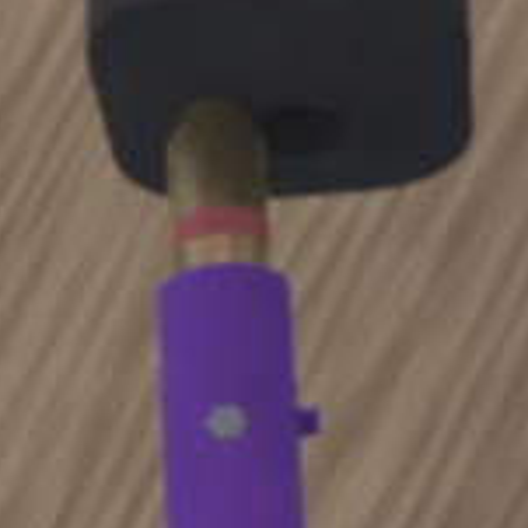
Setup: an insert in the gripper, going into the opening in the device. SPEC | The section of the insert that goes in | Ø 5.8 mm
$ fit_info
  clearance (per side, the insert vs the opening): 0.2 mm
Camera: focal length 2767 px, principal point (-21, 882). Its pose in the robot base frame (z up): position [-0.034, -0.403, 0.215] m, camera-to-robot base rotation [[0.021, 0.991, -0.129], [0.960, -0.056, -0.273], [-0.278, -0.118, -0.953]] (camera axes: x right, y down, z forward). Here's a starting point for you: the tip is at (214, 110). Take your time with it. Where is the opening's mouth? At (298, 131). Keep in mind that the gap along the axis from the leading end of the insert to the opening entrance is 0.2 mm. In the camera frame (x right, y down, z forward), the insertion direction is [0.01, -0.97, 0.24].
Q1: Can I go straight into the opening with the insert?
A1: No. Swing the insert's tail end 2 degrees left, pivoting on its tip. Move the insert 5.1 mm right and 3.4 mm away from the camera. Then push it straight in.

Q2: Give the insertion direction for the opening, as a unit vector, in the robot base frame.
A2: [-0.99, 0.00, -0.12]

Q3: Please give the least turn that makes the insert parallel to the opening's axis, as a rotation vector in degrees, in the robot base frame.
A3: [0, 0, -2]

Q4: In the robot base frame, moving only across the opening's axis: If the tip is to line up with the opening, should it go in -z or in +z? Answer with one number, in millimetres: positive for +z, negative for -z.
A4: -4.2

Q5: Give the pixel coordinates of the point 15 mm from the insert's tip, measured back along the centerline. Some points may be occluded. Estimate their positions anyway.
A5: (225, 337)

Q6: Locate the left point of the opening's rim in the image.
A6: (247, 133)

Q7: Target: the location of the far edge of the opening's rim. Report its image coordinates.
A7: (297, 156)

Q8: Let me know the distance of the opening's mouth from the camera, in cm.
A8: 17.8 cm

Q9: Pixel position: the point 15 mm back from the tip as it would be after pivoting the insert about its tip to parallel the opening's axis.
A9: (216, 338)

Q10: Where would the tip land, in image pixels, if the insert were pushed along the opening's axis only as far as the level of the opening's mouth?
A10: (214, 107)

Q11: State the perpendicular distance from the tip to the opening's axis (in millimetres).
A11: 6.1
